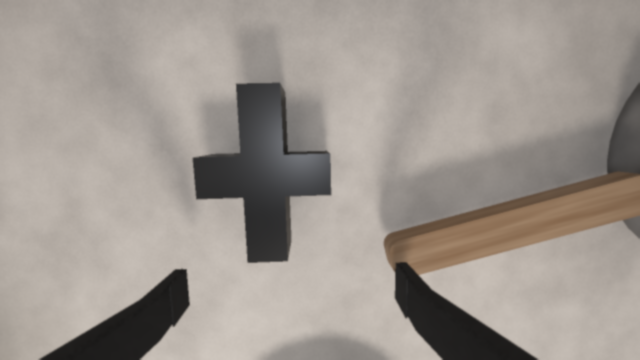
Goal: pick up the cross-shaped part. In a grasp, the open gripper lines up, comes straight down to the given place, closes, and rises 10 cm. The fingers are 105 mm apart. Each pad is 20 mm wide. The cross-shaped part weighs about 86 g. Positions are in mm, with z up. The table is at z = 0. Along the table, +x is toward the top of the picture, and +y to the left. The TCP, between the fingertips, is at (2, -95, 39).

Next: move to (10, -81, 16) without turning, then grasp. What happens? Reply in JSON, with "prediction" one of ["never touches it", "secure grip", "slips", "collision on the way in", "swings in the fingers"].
{"prediction": "secure grip"}

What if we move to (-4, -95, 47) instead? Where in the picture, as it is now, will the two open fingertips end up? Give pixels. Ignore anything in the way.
(182, 307) and (398, 299)

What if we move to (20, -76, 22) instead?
(164, 241) and (354, 235)
